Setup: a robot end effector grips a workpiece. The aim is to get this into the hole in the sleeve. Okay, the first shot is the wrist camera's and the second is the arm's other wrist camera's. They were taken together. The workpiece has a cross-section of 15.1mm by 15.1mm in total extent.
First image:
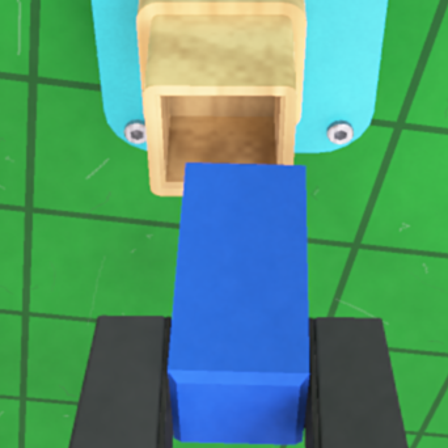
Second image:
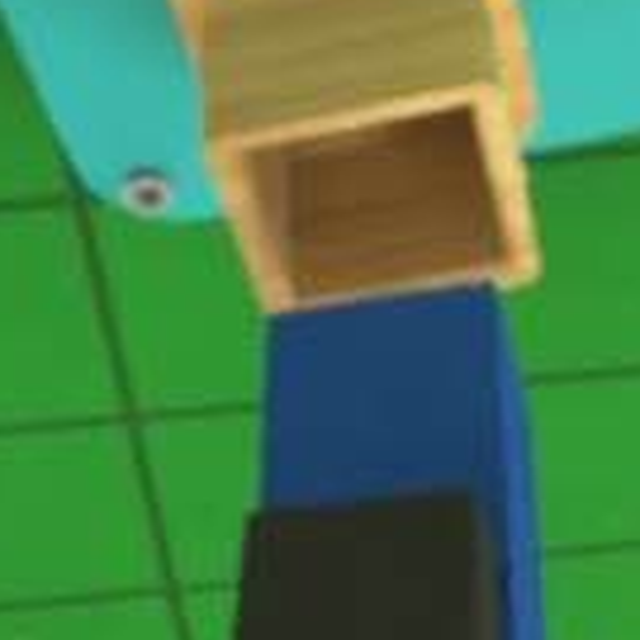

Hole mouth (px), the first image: (220, 143)
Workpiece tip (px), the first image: (245, 197)
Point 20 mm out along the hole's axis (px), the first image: (219, 250)
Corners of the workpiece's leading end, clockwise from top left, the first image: (193, 162), (297, 165), (293, 230), (196, 228)
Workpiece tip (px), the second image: (403, 359)
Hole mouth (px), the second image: (379, 214)
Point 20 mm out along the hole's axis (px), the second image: (403, 438)
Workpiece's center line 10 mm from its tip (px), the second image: (405, 476)
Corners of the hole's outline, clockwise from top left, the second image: (237, 157), (472, 108), (510, 266), (295, 310)
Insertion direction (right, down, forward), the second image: [-0.09, -0.76, 0.64]
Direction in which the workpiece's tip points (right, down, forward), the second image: [-0.02, -0.75, 0.66]
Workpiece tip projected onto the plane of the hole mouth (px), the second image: (391, 245)
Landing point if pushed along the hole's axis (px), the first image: (244, 143)

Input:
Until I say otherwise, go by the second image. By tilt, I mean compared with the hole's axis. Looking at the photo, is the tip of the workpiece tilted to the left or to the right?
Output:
To the right.

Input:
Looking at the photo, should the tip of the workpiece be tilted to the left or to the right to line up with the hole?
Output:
To the left.

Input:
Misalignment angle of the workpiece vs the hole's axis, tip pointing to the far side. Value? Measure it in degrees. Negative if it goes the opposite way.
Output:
1

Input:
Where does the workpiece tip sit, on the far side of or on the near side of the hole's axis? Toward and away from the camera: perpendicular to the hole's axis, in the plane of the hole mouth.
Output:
Far side

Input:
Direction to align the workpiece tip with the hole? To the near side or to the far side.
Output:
Near side

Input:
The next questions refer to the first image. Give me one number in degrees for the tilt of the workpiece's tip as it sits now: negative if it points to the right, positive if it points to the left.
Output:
-2°

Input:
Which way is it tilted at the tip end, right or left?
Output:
right
